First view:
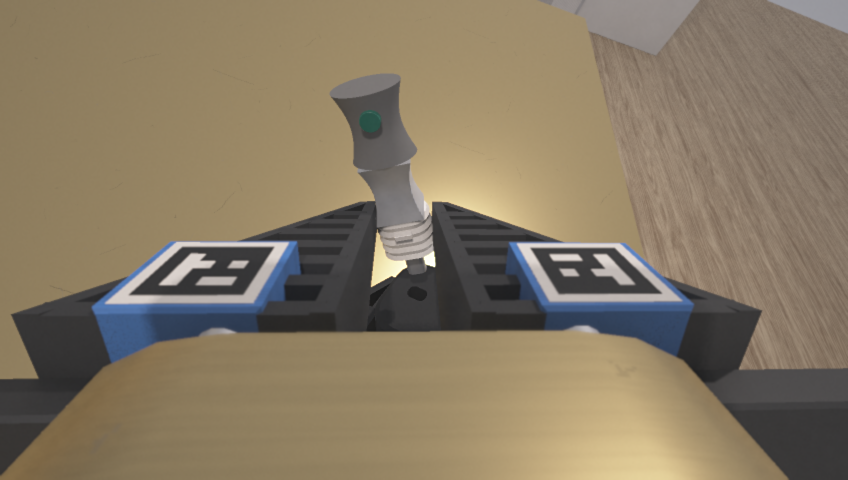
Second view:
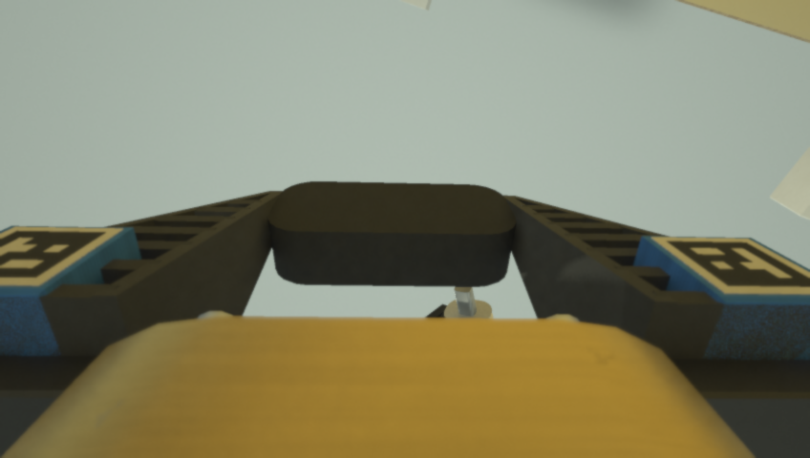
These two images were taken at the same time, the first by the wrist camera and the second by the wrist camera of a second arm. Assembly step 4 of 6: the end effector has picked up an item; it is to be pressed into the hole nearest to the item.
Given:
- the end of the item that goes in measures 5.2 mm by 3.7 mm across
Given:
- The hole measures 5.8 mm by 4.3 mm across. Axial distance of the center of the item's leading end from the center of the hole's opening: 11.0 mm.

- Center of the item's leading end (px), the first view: (417, 269)
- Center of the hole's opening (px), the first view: (417, 293)
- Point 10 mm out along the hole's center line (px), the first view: (418, 272)
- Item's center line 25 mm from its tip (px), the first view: (397, 197)
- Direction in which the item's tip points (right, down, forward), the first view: [0.19, 0.76, 0.62]
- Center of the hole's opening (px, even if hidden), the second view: (466, 256)
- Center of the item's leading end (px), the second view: (462, 287)
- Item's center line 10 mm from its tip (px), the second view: (468, 313)
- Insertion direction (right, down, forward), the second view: [0.03, -0.88, -0.48]
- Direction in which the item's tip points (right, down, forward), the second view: [-0.22, -0.86, -0.47]
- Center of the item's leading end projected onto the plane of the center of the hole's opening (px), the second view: (466, 256)
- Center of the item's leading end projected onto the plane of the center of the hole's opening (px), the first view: (416, 293)

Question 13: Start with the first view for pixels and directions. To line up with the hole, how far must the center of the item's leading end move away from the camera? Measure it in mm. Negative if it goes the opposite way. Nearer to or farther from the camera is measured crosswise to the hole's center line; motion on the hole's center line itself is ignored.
0

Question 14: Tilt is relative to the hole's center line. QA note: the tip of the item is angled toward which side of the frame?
Right

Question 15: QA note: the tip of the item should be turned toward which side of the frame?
Left

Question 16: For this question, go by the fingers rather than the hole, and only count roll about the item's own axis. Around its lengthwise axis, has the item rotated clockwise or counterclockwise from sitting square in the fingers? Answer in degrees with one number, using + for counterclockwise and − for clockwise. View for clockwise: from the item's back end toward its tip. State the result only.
-1

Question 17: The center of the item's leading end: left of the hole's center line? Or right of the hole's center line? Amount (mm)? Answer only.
0 mm

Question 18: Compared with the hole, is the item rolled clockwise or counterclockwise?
Counterclockwise

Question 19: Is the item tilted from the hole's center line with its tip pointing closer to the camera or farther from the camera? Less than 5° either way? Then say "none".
Closer

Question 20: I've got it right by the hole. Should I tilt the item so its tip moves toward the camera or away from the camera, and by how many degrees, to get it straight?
Tip away from the camera, 6°
